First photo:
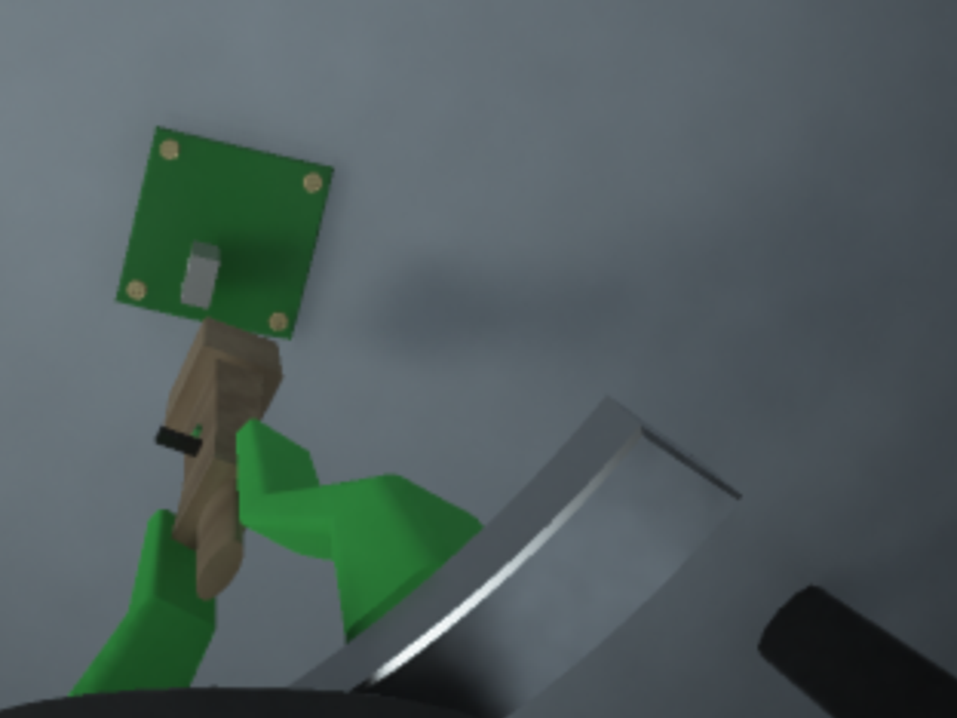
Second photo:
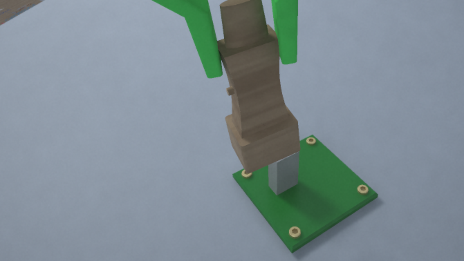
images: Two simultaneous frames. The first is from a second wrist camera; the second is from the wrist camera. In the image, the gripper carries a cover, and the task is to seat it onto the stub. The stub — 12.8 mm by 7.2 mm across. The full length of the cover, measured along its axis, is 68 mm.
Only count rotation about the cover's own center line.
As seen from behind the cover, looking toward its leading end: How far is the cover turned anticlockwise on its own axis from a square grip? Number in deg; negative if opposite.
16

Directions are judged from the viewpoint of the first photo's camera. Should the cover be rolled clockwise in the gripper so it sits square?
yes

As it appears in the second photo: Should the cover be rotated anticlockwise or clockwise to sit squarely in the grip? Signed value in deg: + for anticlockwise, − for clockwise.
-16

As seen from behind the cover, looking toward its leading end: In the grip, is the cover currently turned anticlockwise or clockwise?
anticlockwise
